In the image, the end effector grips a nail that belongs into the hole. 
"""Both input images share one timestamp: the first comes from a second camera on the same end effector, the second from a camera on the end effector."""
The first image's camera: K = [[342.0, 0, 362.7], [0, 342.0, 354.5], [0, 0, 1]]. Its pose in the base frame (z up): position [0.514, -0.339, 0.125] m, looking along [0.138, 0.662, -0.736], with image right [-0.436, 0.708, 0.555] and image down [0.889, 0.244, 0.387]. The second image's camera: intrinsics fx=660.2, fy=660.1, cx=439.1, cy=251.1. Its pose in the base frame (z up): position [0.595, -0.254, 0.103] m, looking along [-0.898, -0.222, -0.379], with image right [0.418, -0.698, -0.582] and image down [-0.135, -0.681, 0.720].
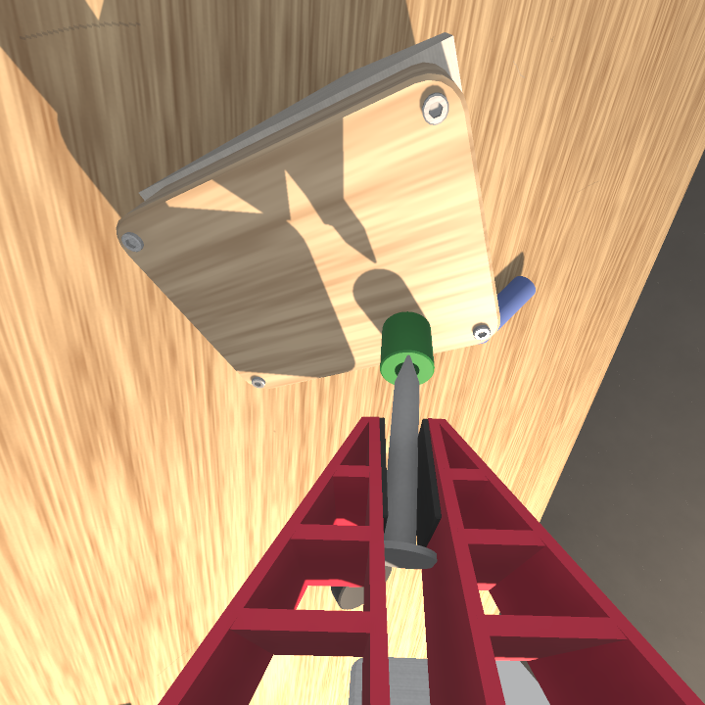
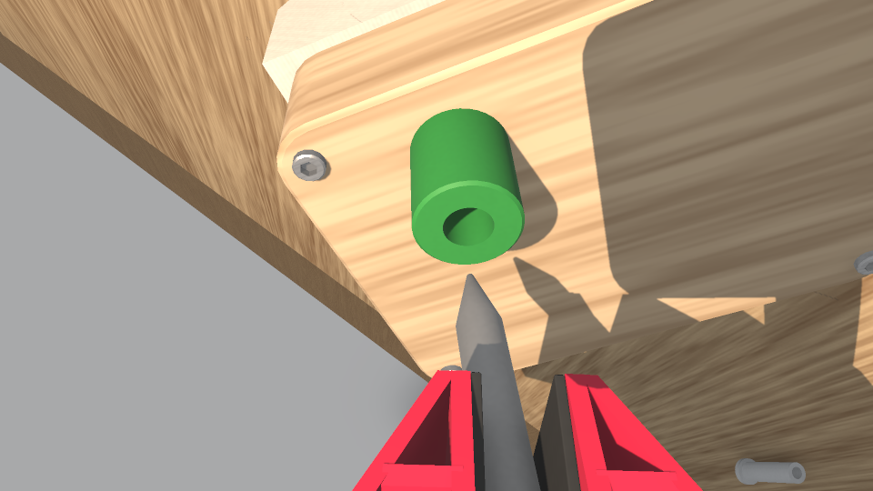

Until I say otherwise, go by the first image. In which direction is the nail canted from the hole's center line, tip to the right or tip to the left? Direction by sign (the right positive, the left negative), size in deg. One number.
3

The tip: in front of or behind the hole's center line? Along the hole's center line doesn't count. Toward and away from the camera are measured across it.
in front

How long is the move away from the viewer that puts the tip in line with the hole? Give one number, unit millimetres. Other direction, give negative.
6.8

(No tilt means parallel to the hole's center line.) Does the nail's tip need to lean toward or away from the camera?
It needs to lean away from the camera.

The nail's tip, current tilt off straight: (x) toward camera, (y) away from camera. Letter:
x

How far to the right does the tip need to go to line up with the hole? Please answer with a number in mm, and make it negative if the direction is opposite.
-0.5
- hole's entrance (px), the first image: (406, 370)
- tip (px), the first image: (408, 356)
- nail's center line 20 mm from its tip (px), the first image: (404, 431)
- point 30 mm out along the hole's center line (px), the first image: (408, 485)
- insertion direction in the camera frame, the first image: [0.08, -0.70, 0.71]
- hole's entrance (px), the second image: (468, 227)
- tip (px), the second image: (469, 276)
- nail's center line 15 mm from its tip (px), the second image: (487, 369)
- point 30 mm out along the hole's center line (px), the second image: (494, 454)
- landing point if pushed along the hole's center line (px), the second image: (468, 266)
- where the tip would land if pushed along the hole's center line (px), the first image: (408, 351)
